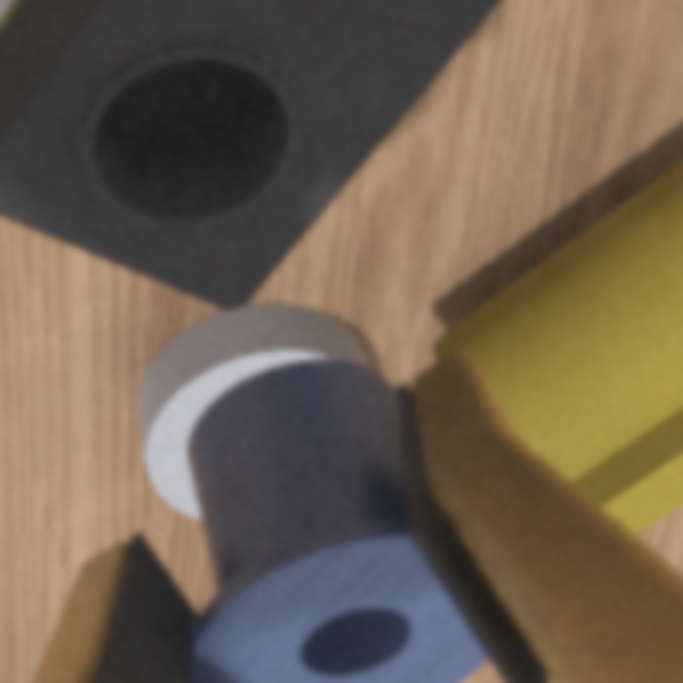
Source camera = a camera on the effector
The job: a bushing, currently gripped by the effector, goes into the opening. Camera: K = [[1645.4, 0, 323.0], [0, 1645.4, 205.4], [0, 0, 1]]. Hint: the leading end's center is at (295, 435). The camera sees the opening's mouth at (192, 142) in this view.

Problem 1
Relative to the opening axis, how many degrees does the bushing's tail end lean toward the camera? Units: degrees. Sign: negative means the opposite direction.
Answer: -4
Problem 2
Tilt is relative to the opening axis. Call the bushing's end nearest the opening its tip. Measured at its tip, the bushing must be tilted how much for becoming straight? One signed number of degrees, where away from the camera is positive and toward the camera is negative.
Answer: +4°
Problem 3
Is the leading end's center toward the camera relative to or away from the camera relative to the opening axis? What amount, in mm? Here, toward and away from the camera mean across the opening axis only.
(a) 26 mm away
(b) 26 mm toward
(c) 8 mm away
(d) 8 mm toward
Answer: c
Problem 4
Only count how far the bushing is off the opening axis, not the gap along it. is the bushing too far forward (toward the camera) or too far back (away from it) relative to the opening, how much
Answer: too far back, 8 mm
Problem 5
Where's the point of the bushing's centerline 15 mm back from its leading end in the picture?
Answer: (328, 548)
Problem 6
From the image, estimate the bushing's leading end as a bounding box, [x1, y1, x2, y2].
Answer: [186, 358, 402, 506]
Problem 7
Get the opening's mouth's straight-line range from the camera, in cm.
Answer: 20.7 cm
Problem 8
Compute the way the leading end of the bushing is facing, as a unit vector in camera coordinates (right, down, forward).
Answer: [-0.23, -0.66, 0.72]
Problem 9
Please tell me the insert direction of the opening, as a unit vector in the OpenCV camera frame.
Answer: [-0.22, -0.60, 0.77]
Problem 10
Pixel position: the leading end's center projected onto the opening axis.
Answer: (260, 393)
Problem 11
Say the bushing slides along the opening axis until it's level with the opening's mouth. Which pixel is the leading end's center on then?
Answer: (223, 183)
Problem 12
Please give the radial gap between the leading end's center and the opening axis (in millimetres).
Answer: 8
